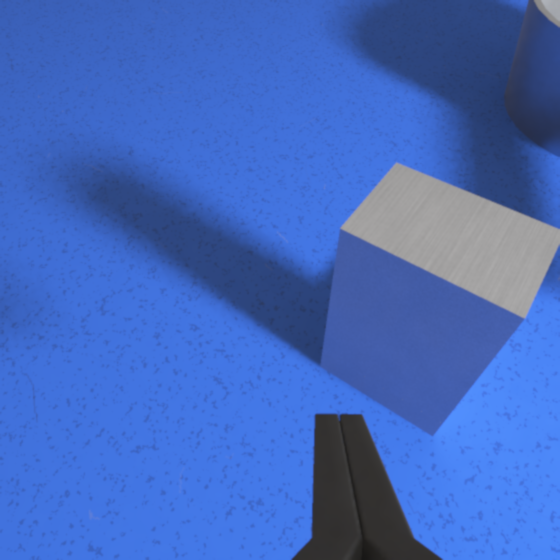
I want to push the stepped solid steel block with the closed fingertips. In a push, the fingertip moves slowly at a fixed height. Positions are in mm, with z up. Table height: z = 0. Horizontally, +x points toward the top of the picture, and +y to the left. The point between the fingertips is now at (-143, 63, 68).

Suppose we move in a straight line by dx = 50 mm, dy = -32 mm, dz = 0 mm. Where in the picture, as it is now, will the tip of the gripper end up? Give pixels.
(449, 240)

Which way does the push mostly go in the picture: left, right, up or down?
up

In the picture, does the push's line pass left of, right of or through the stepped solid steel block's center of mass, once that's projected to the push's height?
Through it

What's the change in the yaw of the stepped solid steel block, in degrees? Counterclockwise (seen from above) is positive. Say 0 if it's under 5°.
0
